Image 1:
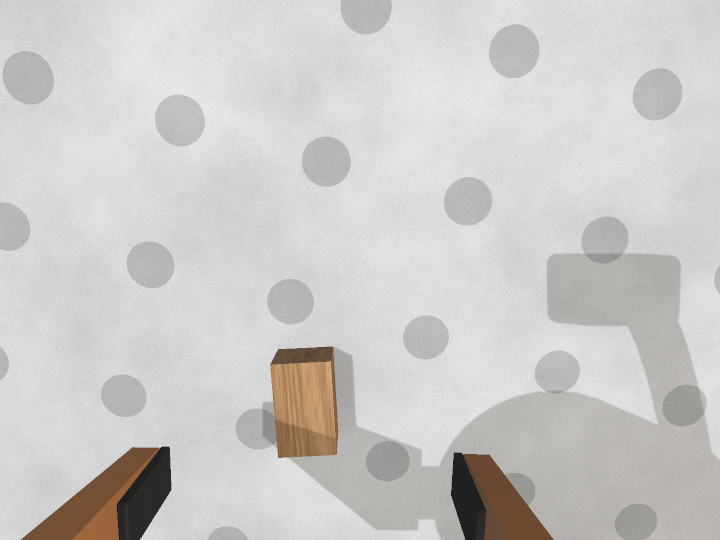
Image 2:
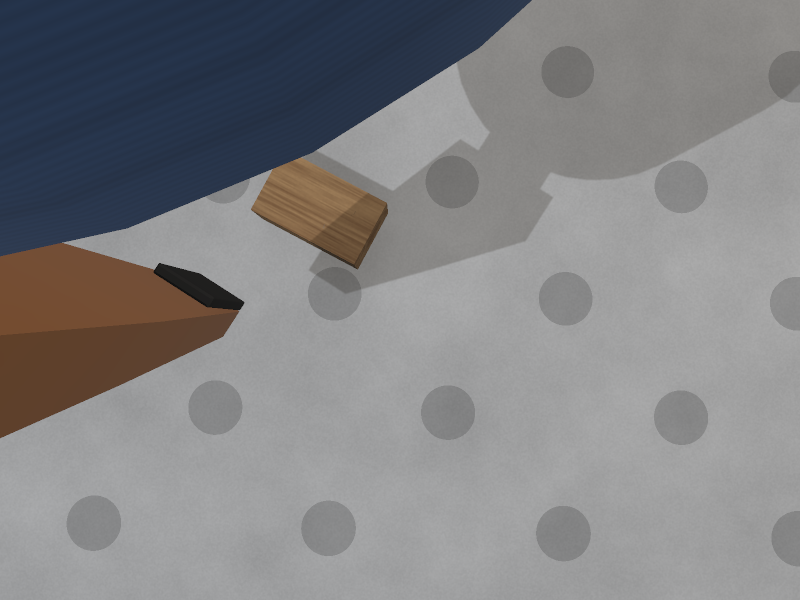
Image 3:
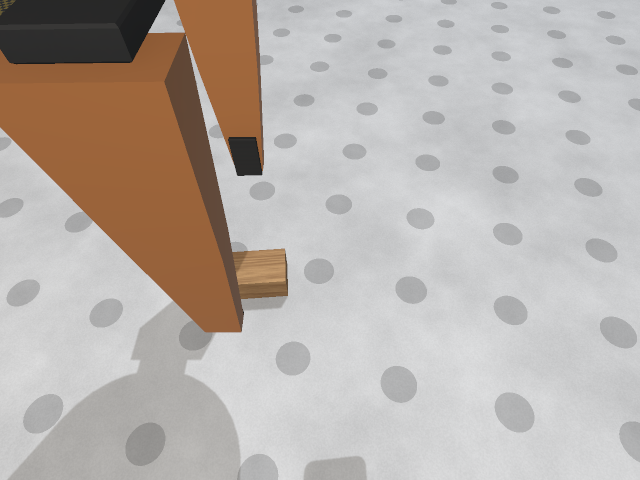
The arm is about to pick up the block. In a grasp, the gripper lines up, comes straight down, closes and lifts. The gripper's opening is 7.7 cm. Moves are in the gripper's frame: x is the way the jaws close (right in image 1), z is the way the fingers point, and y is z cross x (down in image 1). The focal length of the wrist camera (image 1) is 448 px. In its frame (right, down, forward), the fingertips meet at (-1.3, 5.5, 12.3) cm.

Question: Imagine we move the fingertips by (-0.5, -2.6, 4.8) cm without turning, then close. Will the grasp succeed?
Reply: No

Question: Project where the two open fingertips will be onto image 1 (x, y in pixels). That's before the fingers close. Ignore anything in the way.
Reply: (208, 326) and (415, 331)

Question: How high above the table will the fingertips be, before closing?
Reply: 0.4 cm

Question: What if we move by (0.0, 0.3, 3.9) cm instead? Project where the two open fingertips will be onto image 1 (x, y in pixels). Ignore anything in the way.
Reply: (215, 411) and (428, 415)

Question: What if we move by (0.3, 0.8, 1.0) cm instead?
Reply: (196, 471) and (452, 476)

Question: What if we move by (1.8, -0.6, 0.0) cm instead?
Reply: (238, 449) and (520, 455)

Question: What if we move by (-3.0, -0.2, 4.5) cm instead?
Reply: (138, 389) and (345, 393)
